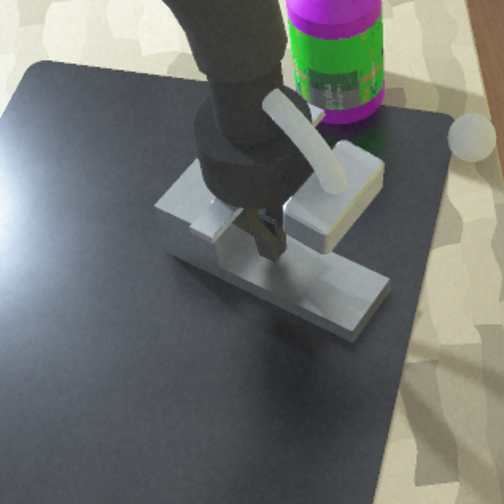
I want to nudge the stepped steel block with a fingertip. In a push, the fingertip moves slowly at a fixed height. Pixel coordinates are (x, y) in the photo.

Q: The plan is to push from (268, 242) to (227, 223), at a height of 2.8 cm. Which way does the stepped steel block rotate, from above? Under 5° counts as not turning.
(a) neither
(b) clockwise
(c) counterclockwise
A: a
